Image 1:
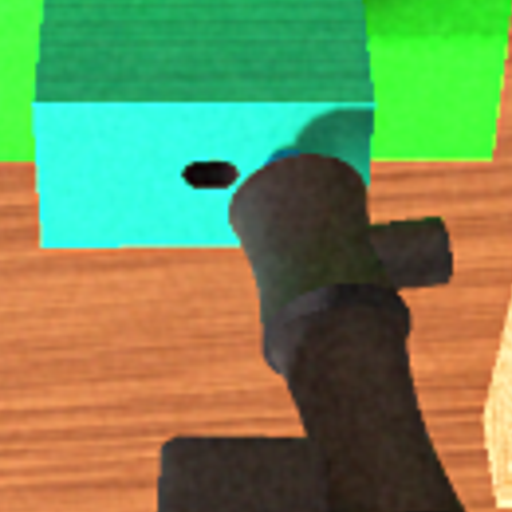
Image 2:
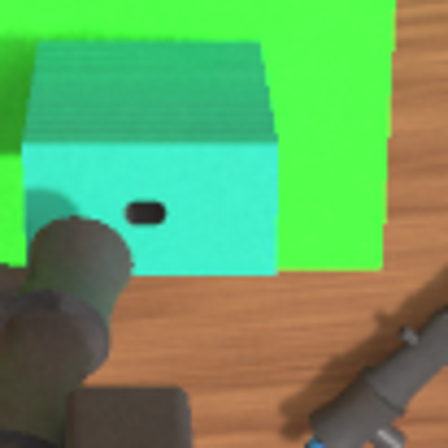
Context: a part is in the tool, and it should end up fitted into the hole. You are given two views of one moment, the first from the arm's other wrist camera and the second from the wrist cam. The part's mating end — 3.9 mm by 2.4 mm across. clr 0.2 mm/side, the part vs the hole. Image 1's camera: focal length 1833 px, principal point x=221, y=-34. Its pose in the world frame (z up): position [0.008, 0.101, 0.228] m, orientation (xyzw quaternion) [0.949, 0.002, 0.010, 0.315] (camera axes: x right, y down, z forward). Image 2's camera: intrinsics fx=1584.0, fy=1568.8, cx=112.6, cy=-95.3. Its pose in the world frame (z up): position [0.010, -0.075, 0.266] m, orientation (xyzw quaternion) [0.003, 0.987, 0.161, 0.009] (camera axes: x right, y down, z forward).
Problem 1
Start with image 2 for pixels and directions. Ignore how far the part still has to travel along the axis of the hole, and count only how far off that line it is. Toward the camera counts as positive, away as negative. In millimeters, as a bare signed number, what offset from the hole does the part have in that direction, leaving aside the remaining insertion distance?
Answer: -2.2

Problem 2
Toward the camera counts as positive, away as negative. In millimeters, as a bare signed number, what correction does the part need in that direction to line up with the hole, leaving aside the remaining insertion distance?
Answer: 2.2

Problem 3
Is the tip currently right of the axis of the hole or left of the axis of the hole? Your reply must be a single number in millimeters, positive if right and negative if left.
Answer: -5.4

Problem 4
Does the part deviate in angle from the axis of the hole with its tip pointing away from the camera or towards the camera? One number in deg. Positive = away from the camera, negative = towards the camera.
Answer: -1

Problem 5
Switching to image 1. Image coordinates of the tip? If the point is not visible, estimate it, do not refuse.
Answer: x=283, y=158

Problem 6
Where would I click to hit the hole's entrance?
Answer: x=210, y=174

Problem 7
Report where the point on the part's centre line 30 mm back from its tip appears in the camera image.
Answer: x=379, y=477

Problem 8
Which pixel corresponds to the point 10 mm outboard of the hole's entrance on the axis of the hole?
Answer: x=212, y=271

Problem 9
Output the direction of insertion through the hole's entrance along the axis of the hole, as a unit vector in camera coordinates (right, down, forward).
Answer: [-0.02, -0.60, 0.80]

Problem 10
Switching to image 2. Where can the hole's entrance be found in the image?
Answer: x=145, y=213

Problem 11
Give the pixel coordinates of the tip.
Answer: x=90, y=232

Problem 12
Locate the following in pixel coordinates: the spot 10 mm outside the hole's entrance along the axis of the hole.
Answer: x=145, y=266

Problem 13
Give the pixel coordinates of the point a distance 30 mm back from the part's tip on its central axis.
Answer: x=23, y=420

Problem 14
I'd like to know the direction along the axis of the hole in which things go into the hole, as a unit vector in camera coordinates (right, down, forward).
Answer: [0.02, -0.32, 0.95]

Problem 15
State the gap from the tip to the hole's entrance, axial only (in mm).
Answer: 0.4 mm

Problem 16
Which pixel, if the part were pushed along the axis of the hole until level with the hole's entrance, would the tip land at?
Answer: x=90, y=231

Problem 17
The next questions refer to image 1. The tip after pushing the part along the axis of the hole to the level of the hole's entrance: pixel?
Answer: x=283, y=154
